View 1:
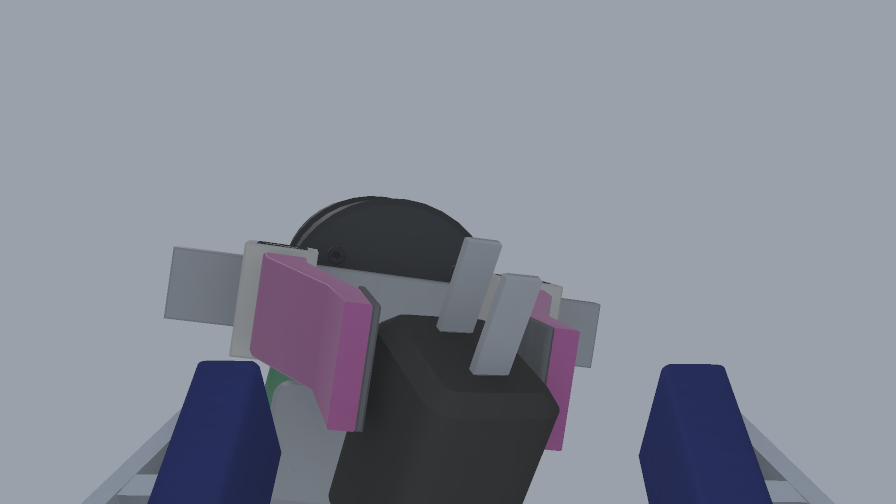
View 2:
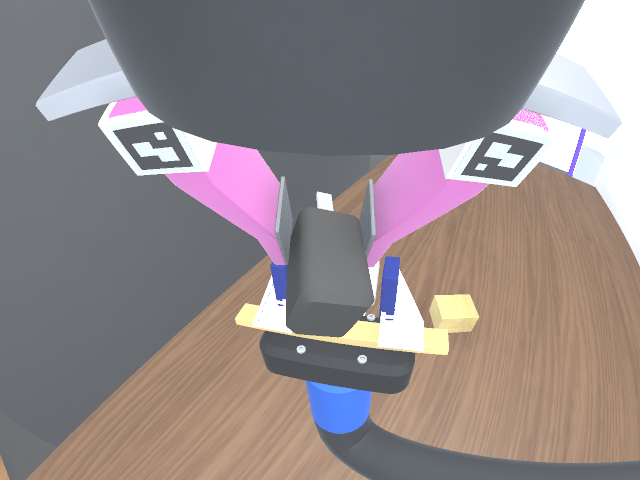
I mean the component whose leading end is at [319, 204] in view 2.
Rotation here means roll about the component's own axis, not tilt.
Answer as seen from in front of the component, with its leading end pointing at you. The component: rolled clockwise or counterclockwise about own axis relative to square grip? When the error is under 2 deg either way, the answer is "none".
Counterclockwise
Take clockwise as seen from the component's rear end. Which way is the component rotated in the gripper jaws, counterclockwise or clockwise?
Clockwise
